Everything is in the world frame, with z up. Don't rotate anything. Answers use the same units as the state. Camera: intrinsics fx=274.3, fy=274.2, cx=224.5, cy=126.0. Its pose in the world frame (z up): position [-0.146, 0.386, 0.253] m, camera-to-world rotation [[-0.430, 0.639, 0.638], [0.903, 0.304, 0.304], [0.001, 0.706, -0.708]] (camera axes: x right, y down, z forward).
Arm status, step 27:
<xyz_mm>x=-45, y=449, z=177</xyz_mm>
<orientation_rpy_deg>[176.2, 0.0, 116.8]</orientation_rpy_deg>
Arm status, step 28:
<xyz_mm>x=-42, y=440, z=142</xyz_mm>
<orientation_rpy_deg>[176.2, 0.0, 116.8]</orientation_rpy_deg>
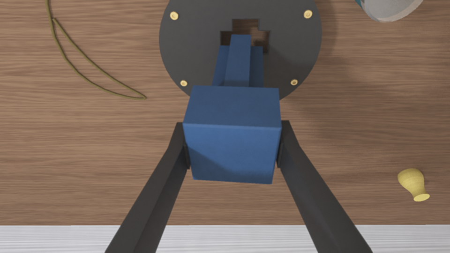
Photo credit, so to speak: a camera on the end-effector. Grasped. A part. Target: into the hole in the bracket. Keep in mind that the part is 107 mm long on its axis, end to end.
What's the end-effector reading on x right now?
-42 mm

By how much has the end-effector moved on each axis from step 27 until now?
x=3, y=-9, z=-35
